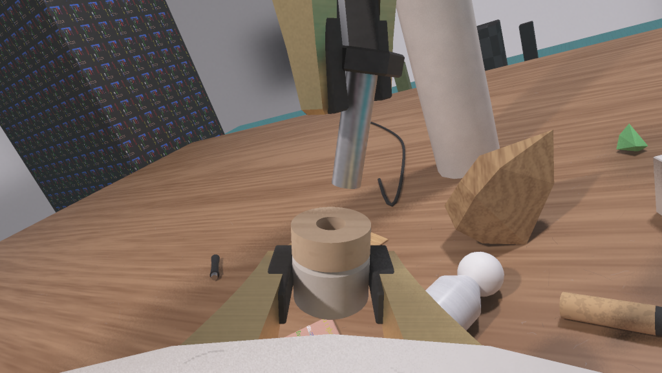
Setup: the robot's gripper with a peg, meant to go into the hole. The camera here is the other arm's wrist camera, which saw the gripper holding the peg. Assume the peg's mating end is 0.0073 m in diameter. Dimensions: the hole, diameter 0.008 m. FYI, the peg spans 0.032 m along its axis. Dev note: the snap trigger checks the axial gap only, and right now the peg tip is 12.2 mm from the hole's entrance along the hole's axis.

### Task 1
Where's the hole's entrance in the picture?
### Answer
[331, 223]

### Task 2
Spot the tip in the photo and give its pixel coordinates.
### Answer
[346, 184]

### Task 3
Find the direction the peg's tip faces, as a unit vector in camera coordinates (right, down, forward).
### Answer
[-0.13, 0.95, 0.29]

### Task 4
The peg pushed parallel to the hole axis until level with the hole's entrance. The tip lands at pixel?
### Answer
[345, 228]

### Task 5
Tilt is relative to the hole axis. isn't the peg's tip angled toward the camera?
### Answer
yes

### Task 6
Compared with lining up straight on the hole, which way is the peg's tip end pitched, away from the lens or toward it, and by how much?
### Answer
Toward the lens, 4°

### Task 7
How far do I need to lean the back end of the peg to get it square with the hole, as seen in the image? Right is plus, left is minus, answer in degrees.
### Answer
-7°

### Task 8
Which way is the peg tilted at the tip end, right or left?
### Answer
Left
